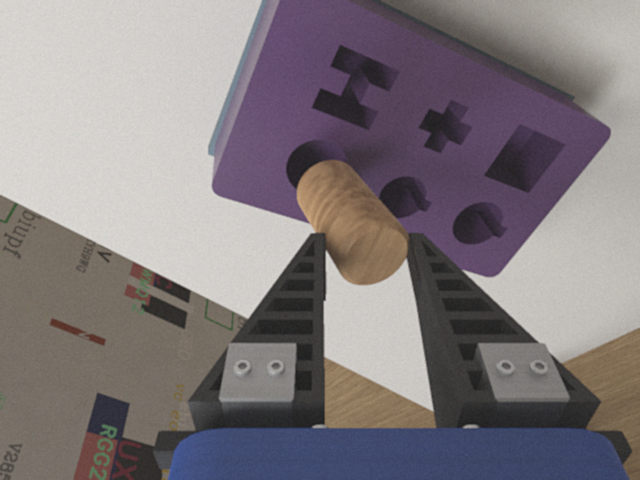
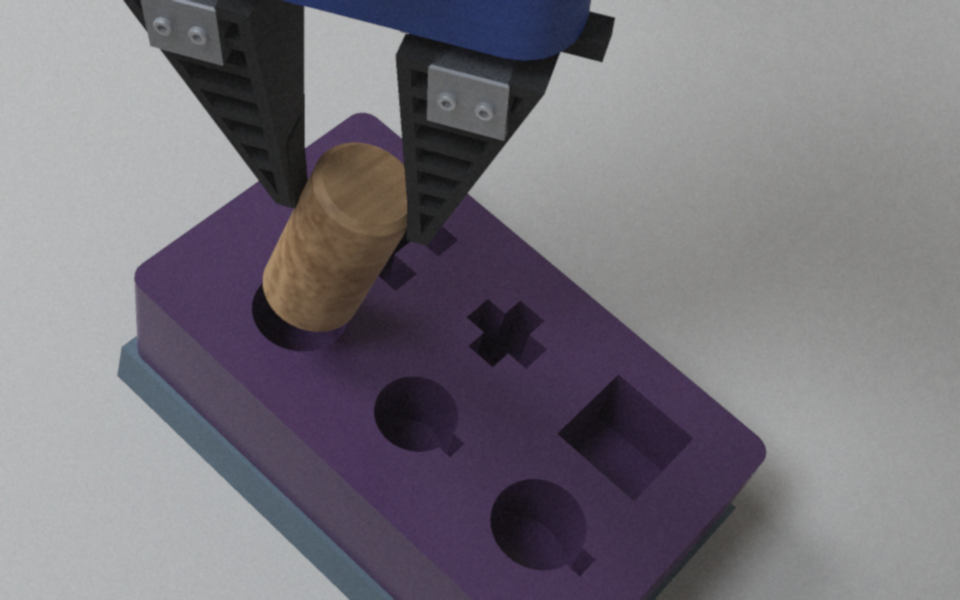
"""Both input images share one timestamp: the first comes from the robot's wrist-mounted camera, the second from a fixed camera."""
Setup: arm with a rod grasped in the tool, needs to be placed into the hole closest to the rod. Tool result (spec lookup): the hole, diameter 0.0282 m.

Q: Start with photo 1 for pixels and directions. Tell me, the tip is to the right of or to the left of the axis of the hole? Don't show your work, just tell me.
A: right

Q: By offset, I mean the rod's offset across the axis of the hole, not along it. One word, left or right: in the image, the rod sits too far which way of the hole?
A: right
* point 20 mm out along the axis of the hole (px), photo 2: [306, 271]
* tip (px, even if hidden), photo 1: [326, 187]
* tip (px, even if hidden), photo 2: [309, 291]
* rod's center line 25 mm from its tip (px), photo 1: [346, 216]
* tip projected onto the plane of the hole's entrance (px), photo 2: [306, 318]

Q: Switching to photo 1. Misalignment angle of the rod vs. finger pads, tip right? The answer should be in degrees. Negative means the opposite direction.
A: -19
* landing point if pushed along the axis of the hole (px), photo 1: [321, 172]

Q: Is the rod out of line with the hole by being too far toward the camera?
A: No

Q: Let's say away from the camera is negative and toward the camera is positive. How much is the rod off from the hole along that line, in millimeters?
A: -2.6 mm

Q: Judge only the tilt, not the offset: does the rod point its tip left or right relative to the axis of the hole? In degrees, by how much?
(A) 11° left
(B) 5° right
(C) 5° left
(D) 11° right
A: A

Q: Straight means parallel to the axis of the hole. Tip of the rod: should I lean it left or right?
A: Right.
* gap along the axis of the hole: 14.2 mm
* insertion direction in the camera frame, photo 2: [-0.17, 0.53, 0.83]
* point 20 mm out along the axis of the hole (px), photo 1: [322, 190]
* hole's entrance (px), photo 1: [316, 168]
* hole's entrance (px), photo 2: [300, 309]

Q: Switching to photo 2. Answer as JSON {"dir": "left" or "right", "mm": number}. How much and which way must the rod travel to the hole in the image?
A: {"dir": "left", "mm": 1.8}

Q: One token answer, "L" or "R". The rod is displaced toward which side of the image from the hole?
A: R
